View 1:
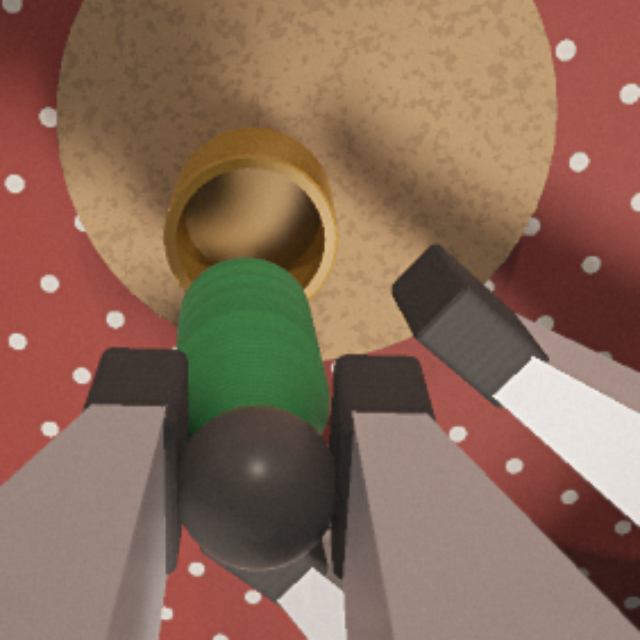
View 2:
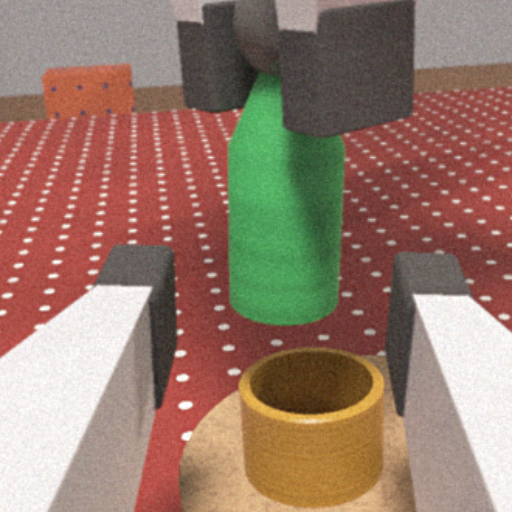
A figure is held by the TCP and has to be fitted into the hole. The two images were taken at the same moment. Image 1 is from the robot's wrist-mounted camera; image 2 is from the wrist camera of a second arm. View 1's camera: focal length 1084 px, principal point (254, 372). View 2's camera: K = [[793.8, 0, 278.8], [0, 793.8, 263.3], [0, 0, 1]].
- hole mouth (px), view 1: (250, 241)
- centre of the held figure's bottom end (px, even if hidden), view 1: (245, 319)
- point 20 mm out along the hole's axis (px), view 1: (247, 288)
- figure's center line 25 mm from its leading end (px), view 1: (250, 394)
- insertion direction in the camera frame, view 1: [0.02, -0.43, 0.90]
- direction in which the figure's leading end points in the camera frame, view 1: [-0.03, -0.41, 0.91]
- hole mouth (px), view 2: (311, 380)
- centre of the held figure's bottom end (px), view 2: (283, 301)
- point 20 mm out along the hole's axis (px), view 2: (308, 283)
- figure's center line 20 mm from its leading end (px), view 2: (285, 193)
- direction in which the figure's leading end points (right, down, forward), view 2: [-0.01, 0.92, 0.40]
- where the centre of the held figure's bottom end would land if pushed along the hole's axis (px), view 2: (287, 390)
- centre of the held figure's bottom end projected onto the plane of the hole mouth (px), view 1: (248, 275)
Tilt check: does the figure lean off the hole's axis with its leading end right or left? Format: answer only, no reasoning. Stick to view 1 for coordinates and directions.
left
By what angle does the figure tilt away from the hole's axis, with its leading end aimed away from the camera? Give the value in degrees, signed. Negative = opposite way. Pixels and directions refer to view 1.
1.6
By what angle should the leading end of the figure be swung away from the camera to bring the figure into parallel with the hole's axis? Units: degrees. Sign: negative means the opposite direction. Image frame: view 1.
-1.6
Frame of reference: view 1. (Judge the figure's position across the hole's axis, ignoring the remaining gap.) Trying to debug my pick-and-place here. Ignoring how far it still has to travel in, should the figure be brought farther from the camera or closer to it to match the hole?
Closer
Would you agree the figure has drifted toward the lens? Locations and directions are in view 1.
No
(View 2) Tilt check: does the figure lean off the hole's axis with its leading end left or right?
left
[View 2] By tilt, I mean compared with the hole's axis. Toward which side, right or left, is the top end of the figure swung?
right
